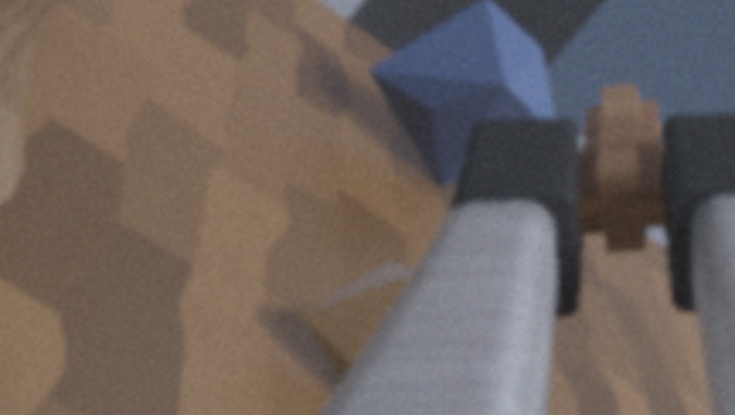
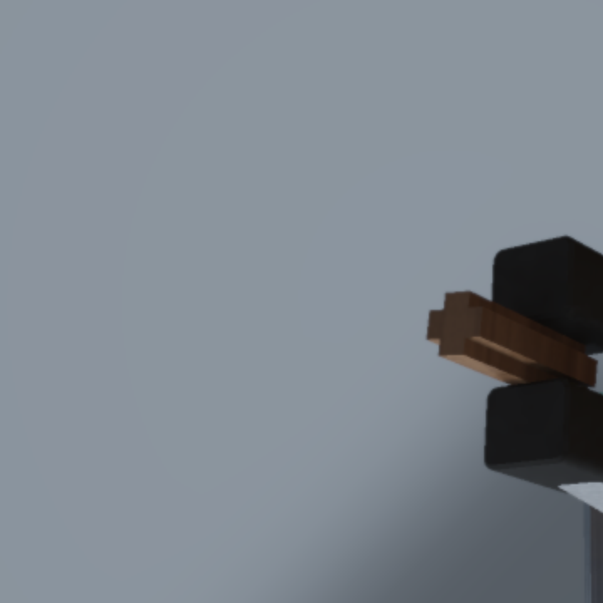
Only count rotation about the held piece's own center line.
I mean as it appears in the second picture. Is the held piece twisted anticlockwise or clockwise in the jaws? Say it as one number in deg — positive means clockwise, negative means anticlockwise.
+5

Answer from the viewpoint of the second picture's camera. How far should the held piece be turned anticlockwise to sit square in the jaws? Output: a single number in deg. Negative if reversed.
+5

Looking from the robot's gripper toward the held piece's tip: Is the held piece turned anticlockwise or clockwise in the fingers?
anticlockwise
